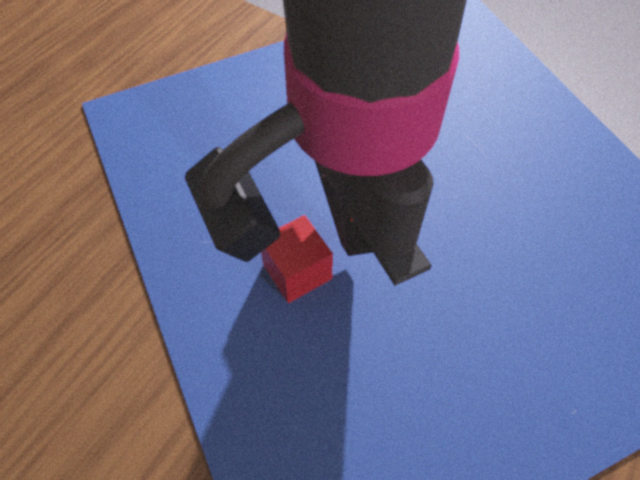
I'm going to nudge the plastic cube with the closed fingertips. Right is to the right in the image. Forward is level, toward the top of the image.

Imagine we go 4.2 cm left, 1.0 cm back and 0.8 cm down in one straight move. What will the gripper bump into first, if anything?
The plastic cube
